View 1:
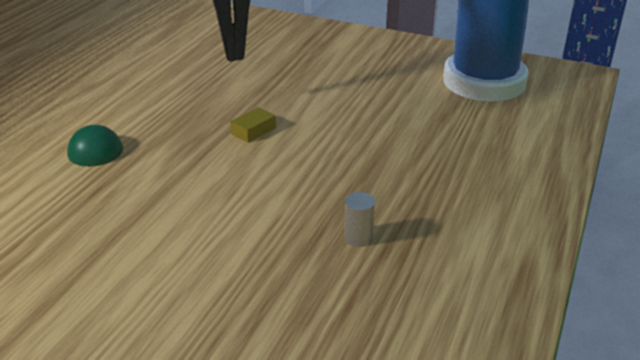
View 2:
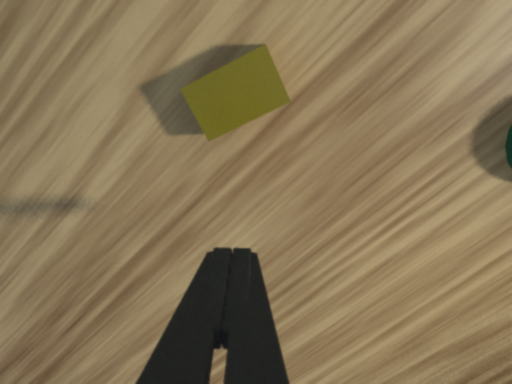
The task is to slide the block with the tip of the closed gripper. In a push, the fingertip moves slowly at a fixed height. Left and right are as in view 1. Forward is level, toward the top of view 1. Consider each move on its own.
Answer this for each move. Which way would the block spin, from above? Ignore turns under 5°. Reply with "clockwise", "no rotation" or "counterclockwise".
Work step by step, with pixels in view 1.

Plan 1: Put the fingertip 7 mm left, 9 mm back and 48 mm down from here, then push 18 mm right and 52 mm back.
Center of mass: [253, 124]
Path: [230, 106] to [243, 132]
Looking along the push, its line passes 13 mm right of the center of mass.
Pushing on the right turns it counterclockwise.
Answer: counterclockwise

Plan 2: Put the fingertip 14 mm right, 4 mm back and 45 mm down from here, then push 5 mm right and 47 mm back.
Center of mass: [253, 124]
Path: [251, 101] to [253, 124]
The line of the push goes through the center of mass.
The fingertip meets that side 41° from head-on, so it slides along it, and the force ends up left of the center of mass.
That turns it clockwise.
Answer: clockwise
